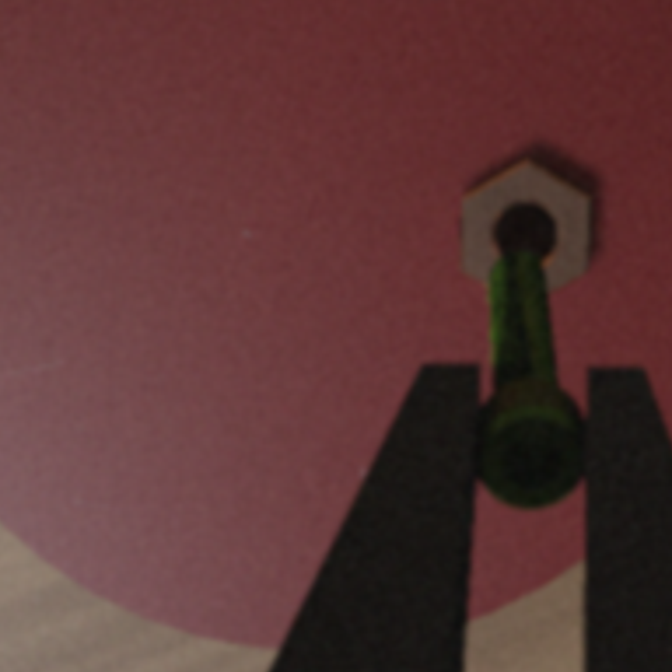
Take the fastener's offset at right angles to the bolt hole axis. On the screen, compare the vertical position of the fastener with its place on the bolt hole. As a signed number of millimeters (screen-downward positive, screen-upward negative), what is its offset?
-3 mm
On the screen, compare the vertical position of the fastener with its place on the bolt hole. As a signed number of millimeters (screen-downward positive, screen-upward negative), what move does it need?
+3 mm
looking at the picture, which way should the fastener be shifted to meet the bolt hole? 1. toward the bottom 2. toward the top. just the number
1
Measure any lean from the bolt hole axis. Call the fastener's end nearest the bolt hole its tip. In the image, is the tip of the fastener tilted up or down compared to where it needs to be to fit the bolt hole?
up
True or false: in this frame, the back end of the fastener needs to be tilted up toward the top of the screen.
True
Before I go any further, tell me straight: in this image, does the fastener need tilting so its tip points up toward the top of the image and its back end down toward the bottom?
No
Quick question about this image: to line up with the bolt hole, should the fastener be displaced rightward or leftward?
It should be displaced rightward.
